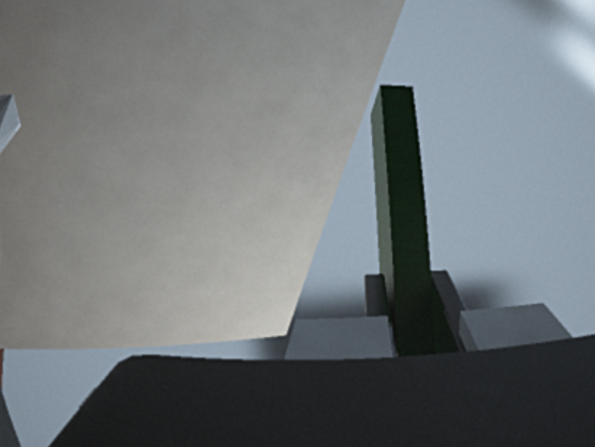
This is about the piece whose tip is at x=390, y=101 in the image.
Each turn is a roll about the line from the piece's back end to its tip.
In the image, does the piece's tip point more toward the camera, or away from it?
Away
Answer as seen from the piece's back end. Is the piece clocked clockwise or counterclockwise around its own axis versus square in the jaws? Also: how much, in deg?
Clockwise, 9 degrees
